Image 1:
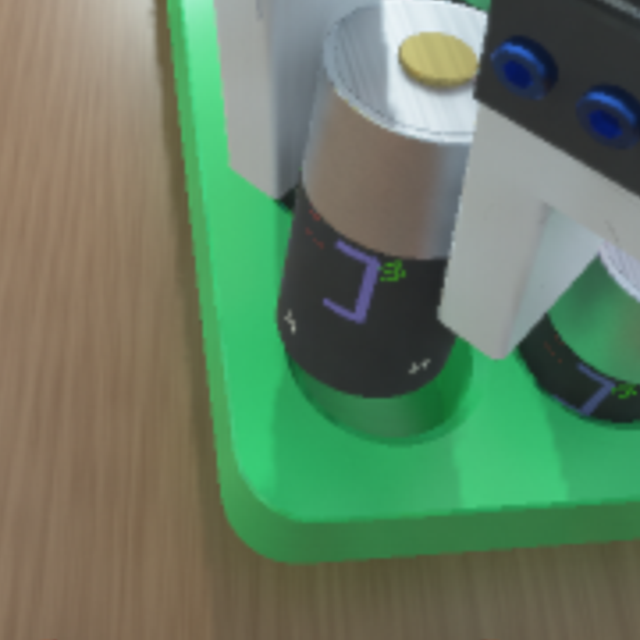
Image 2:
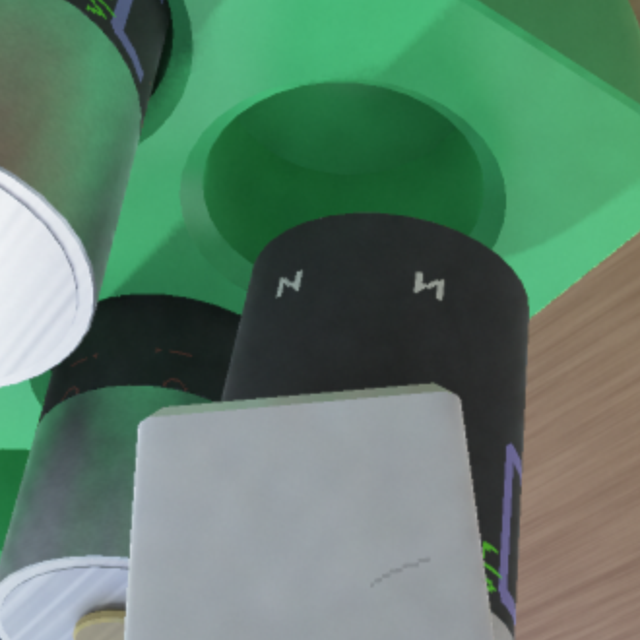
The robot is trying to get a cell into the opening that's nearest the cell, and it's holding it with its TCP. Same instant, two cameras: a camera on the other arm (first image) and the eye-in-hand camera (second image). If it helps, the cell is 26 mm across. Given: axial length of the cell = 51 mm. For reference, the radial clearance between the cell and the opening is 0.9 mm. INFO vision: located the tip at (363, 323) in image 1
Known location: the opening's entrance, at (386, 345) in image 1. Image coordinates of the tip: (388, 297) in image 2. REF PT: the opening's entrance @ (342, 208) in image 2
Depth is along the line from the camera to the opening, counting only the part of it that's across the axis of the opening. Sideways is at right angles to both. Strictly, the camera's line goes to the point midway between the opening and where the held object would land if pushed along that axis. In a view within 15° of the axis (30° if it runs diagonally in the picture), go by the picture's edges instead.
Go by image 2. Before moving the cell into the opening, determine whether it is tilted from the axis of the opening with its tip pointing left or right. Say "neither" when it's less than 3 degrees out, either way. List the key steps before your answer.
Tip at (388, 297)
10 mm back along its center line: (375, 391)
If it were straight, that would be at (388, 383)
The difference has a component of 12.7 px left
At about 11.45 px/mm, that's 12.7 / 11.45 = 1.1 mm
Its back end leans asin(1.1 / 10) = 6° that way, so its tip points right
Final answer: right

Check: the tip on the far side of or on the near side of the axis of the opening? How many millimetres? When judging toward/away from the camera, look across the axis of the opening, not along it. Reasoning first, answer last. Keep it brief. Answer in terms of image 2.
Image 2: tip at (388, 297), opening at (342, 208)
Image 1: tip at (363, 323), opening at (386, 345)
Let g be the gap along the axis, d the offset away from image 2's camera, and s the offset to the right in image 2
s ≈ 4.6 mm
In image 2 it looks 8.1 mm out along the axis: 0.68 g + 0.73 d - 0.02 s = 8.1
In image 1 it looks -4.3 mm across the axis (right is positive): -0.93 d - 0.36 s = -4.3
Solving: g = 9.0 mm, d = 2.8 mm
Final answer: far side, 2.8 mm

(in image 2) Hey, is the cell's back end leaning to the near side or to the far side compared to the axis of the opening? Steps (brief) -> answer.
Tip at (388, 297)
10 mm back along its center line: (375, 391)
If it were straight, that would be at (388, 383)
The difference has a component of 9.8 px to the far side
At about 7.17 px/mm, that's 9.8 / 7.17 = 1.4 mm
Its back end leans asin(1.4 / 10) = 8° that way, so its tip points to the near side
Final answer: far side
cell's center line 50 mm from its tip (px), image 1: (436, 63)
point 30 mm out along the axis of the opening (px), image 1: (433, 248)
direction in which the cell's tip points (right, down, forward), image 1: [-0.04, 0.71, 0.70]
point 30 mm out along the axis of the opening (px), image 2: (330, 470)
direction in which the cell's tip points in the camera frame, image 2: [0.16, -0.75, 0.64]
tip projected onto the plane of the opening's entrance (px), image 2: (388, 230)
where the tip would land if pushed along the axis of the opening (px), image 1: (352, 349)
